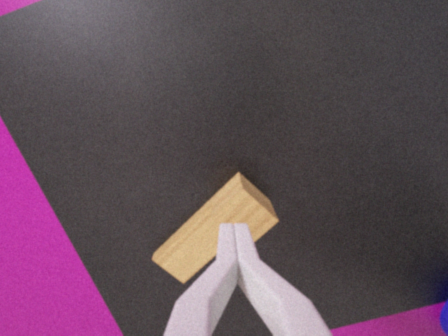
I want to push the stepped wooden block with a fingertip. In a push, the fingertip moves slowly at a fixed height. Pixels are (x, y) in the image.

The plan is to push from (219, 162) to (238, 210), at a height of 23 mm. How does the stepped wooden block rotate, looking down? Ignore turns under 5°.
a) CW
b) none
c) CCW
a
